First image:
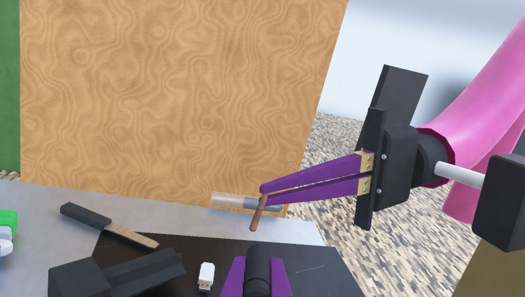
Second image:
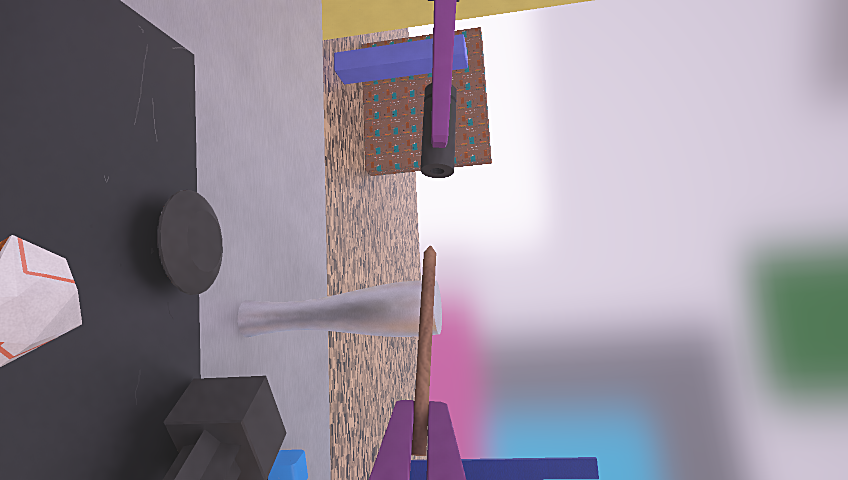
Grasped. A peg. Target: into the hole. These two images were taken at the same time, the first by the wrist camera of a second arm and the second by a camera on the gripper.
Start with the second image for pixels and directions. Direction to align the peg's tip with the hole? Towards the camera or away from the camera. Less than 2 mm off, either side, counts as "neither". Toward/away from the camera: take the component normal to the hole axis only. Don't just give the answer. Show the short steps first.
The second image: tip at [430, 246], hole at [437, 171]
The first image: tip at [251, 230], hole at [258, 254]
Let g be the gap along the axis, d the offset away from the second image's camera, and s the offset to the right in the second image
s ≈ -1.4 mm
In the second image it looks 26.3 mm out along the axis: 0.9 g + 0.43 d = 26.3
In the first image it looks -4.5 mm across the axis (right is positive): -1.0 d + 0.01 s = -4.5
Solving: g = 27.1 mm, d = 4.5 mm
Final answer: Towards

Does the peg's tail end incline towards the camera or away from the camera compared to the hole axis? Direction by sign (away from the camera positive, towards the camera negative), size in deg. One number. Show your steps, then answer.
If it were straight, the peg would be seen about 72° from end-on
It's seen about 64° from end-on
Its tail end leans 72 - 64 = 8° towards the camera, so its tip points away from the camera
Final answer: -8

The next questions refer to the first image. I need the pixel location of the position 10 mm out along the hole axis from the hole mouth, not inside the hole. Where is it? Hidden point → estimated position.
[258, 244]

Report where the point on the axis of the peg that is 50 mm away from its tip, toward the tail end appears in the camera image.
[263, 198]

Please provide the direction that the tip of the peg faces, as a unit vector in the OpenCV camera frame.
[-0.15, 0.24, -0.96]

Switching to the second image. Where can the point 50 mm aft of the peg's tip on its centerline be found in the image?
[422, 390]

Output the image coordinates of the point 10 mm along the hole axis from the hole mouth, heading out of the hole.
[436, 196]

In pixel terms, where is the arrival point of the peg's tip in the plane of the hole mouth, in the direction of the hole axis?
[433, 176]

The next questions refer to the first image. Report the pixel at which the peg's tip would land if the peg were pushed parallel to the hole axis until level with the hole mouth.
[249, 256]
